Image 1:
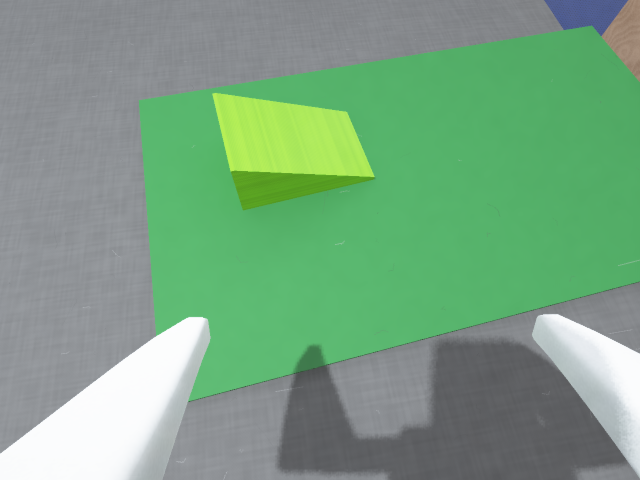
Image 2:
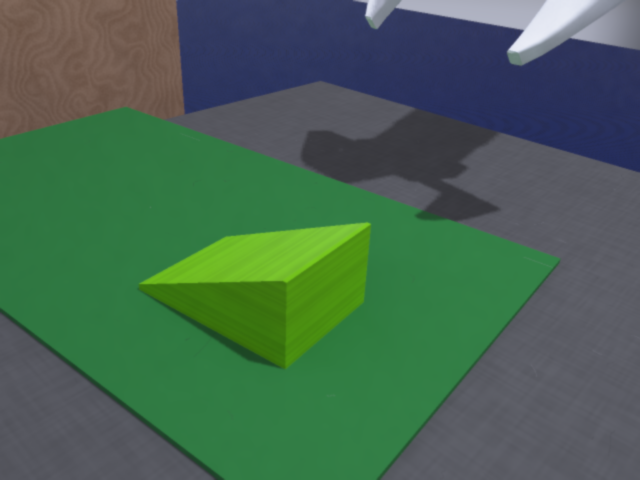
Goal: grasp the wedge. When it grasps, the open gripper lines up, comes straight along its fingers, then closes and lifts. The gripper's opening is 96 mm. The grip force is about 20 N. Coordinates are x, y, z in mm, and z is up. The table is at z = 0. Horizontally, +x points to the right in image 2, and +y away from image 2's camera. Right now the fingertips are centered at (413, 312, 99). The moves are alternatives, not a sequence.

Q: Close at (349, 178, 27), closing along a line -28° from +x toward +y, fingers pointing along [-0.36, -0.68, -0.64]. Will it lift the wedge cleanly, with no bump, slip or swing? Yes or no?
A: No

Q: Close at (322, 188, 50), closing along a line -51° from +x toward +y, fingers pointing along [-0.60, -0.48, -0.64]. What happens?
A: The fingers miss it, and close on air.
